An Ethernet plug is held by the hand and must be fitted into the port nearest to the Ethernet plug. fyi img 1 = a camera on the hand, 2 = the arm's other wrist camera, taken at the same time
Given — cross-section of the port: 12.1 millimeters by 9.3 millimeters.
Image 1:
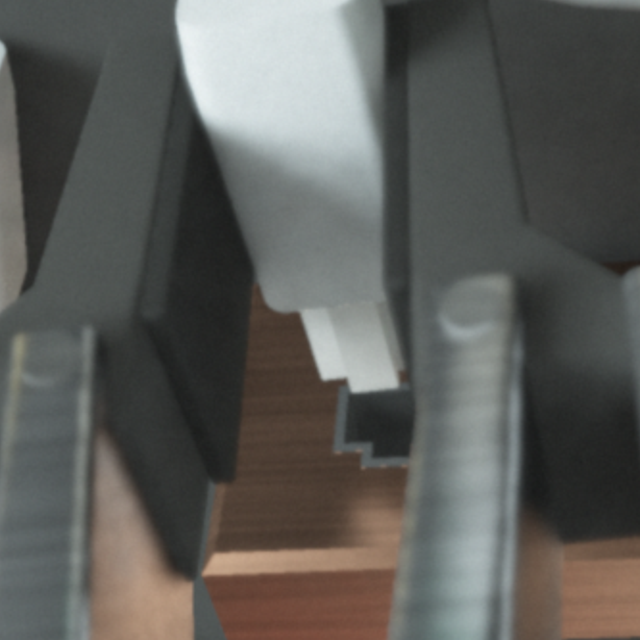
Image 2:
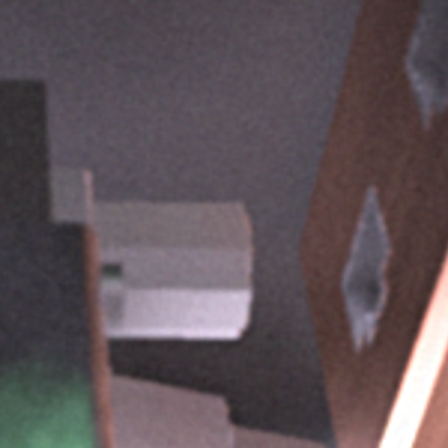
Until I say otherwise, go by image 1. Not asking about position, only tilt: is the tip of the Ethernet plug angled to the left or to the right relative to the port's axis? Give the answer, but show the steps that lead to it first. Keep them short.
Tip at (376, 351)
30 mm back along its center line: (319, 152)
If it were straight, that would be at (330, 151)
The difference has a component of 11.0 px to the left
At about 10.3 px/mm, that's 11.0 / 10.3 = 1.1 mm
Its tail end leans asin(1.1 / 30) = 2° that way, so its tip points to the right
=> right
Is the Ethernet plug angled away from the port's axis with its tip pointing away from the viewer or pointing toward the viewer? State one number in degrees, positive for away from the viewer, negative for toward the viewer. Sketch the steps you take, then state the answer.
If it were straight, the Ethernet plug would be seen about 41° from end-on
It's seen about 41° from end-on
Its tail end leans 41 - 41 = 0°
=> 0
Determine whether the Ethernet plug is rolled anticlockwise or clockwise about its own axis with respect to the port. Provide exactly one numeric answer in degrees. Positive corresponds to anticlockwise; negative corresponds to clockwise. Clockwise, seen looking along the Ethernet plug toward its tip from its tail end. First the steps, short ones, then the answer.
Across its tip, its midline runs from (324, 357) to (428, 344)
Matched to the port, that would run from (324, 355) to (428, 346)
So it's rolled about 3° anticlockwise
=> 3
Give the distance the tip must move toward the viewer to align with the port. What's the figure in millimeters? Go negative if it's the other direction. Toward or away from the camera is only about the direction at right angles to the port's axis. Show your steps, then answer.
Image 1: tip at (376, 351), port at (397, 415)
Image 2: tip at (242, 270), port at (365, 267)
Let g be the gap along the axis, d the offset away from image 1's camera, and s the offset to the right in image 1
s ≈ -0.8 mm
In image 1 it looks 7.2 mm out along the axis: 0.62 g + 0.79 d = 7.2
In image 2 it looks 11.6 mm out along the axis: 0.96 g + 0.23 d - 0.14 s = 11.6
Solving: g = 12.0 mm, d = -0.3 mm
=> -0.3
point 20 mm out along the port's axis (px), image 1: (371, 299)
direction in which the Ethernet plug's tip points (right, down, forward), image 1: [0.17, 0.76, 0.62]
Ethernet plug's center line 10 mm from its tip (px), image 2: (140, 269)
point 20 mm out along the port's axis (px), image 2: (160, 259)
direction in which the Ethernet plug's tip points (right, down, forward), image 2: [1.00, 0.01, 0.02]
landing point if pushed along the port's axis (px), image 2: (364, 275)
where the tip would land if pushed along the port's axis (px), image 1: (391, 418)
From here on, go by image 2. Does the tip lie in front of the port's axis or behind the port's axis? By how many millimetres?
behind, 0.3 mm
